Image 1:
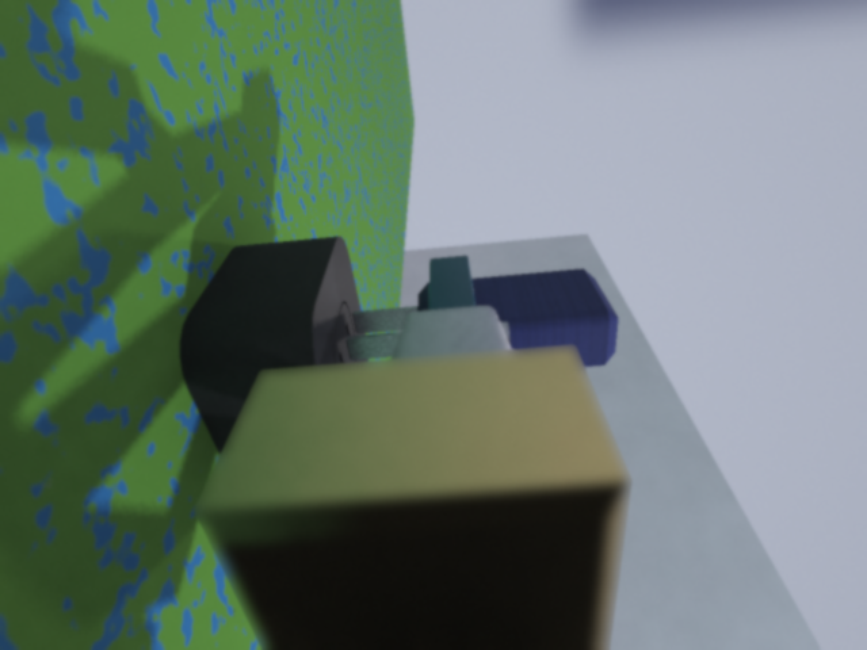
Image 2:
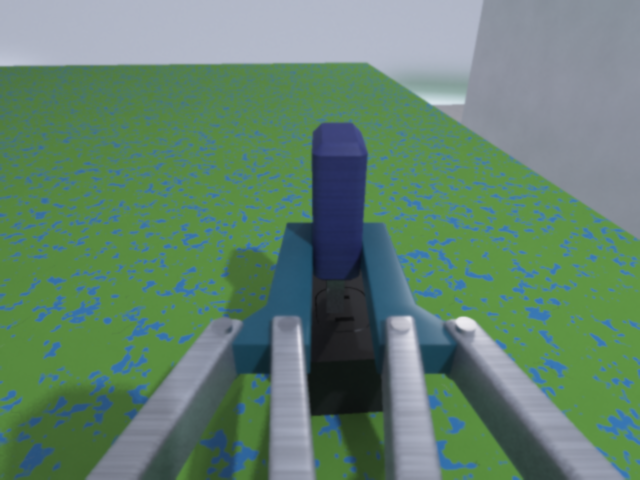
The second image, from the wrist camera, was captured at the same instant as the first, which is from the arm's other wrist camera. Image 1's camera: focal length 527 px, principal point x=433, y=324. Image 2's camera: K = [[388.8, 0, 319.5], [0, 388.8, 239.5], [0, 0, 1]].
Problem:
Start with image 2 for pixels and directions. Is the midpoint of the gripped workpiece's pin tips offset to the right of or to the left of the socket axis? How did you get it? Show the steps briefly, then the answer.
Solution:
Tip at x=334, y=301, socket at x=342, y=307
Gap along the axis ≈ 1.7 mm
Pushed straight in, it lands at x=334, y=304
Its miss has a component of 8.4 px left
Scale that way ≈ 2.57 px/mm
Offset = 8.4 / 2.57 = 3.3 mm
Answer: left
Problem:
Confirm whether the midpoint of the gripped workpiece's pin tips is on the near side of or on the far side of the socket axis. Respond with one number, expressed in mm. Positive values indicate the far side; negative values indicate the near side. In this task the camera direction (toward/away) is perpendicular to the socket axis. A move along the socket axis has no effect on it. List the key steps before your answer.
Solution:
Image 2: tip at x=334, y=301, socket at x=342, y=307
Image 1: tip at x=351, y=335, socket at x=346, y=349
Let g be the gap along the axis, d the offset away from image 2's camera, and s the offset to the right in image 2
s ≈ -3.3 mm
In image 2 it looks 2.4 mm out along the axis: 0.76 g + 0.65 d + 0.01 s = 2.4
In image 1 it looks 1.6 mm out along the axis: 0.98 g + 0.19 d + 0.1 s = 1.6
Solving: g = 1.6 mm, d = 1.9 mm
Answer: +1.9
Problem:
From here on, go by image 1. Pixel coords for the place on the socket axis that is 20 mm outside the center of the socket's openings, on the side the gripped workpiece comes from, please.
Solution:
x=421, y=343
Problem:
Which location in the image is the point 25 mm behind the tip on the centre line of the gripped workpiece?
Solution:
x=445, y=327
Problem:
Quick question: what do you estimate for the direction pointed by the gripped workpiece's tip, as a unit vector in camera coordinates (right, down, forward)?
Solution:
[-1.00, 0.08, 0.05]
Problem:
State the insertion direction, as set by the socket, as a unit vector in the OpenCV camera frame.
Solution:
[-1.00, 0.08, 0.05]
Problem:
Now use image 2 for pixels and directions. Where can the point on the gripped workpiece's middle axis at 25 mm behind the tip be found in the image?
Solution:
x=335, y=246
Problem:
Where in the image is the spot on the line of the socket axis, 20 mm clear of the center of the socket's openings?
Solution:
x=344, y=265
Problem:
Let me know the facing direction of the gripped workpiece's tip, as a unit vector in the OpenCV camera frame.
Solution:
[0.00, 0.86, 0.51]
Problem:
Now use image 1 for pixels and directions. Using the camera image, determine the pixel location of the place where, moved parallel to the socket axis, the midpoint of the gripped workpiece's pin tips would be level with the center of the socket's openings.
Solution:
x=344, y=335
